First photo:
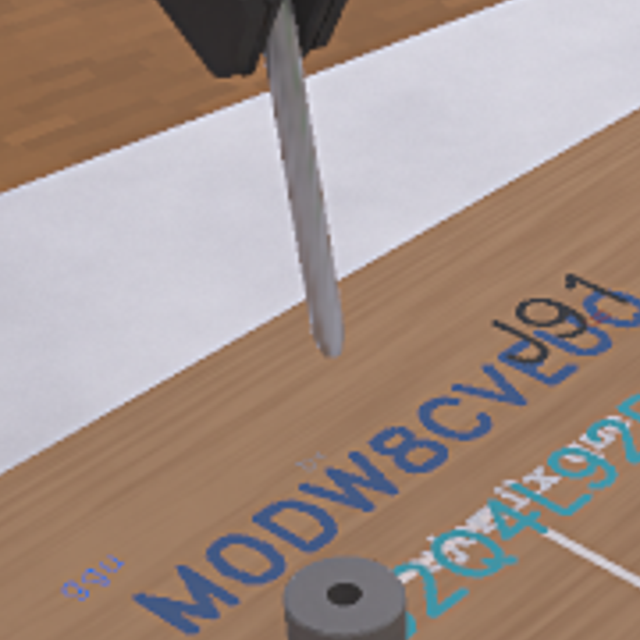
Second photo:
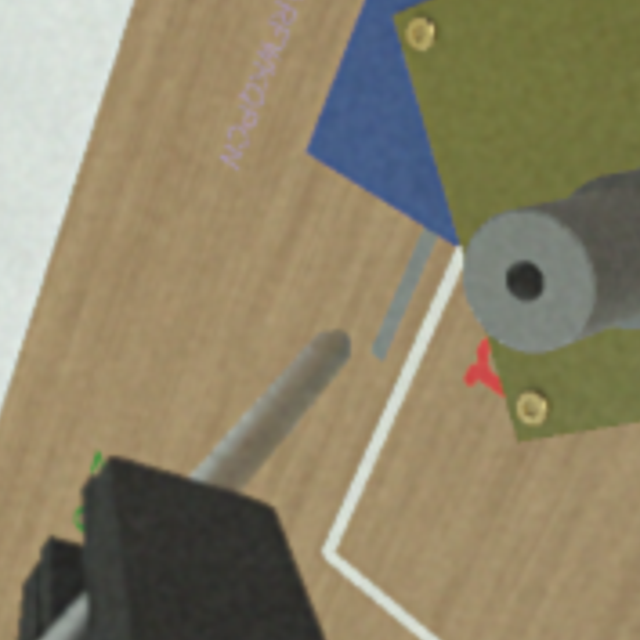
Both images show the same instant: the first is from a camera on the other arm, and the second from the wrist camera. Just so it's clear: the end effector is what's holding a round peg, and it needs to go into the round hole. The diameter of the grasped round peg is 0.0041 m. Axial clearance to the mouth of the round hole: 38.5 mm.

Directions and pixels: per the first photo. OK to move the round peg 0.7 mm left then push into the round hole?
No. Tilt the round peg's tail end 5° right and 18° toward the camera, pivoting on its tip. Then make that move, and push it straight in.

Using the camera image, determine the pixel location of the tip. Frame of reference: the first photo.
[332, 355]

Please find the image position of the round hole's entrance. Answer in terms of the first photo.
[344, 594]

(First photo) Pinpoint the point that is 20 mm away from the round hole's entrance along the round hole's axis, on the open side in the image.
[335, 478]

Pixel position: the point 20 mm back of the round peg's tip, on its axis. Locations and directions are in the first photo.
[304, 185]

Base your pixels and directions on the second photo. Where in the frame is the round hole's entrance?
[525, 281]

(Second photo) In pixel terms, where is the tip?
[339, 339]

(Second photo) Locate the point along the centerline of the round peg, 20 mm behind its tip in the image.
[254, 438]

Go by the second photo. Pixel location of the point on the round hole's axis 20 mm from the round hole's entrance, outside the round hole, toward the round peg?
[440, 306]

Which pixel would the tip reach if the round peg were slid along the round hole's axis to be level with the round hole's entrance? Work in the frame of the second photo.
[520, 284]

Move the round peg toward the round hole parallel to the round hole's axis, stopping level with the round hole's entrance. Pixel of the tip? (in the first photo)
[349, 592]
